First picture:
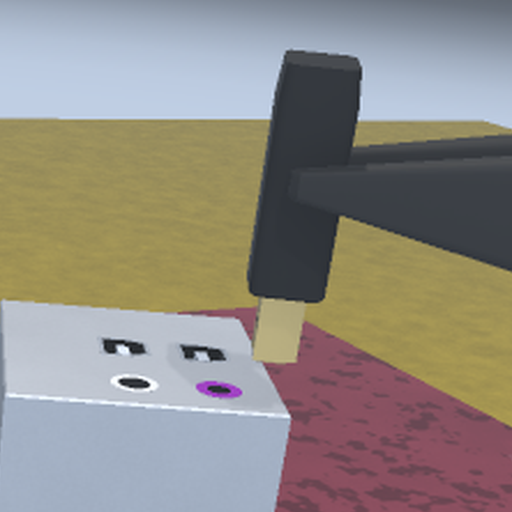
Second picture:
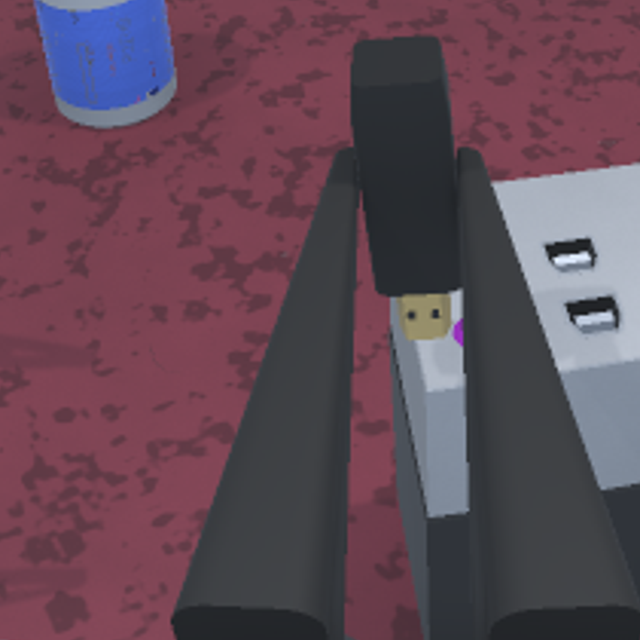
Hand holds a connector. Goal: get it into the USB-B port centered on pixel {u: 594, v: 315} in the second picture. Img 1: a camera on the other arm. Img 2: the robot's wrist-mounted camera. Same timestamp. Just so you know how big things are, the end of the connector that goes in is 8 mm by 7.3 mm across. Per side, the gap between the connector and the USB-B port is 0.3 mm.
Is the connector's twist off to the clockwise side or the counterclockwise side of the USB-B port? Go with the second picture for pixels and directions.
clockwise
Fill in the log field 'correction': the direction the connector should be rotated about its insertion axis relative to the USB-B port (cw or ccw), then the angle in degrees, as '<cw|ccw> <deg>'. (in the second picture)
ccw 8
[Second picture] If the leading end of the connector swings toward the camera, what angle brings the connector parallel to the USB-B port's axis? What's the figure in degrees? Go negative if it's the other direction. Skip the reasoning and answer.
0
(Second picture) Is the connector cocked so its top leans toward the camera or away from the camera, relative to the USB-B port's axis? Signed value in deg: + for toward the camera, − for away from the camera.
0
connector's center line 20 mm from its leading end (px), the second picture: (415,227)
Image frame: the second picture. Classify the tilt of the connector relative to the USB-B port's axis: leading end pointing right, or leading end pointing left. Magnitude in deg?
4° right
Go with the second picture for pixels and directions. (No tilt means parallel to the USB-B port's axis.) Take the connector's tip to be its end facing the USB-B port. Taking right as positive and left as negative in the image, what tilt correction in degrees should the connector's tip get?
-4°
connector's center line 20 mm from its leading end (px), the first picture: (292,241)
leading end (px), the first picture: (273,354)
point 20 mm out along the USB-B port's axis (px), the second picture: (603,226)
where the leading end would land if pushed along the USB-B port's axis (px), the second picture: (427,368)
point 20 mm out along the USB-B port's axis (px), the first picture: (218,251)
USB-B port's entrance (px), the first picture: (203,353)
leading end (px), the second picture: (426,323)
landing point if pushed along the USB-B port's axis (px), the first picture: (263,411)
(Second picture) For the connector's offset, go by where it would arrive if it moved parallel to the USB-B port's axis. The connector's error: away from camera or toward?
Toward the camera.
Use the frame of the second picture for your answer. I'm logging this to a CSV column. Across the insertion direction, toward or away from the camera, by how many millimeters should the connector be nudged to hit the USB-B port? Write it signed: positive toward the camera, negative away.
-13.4
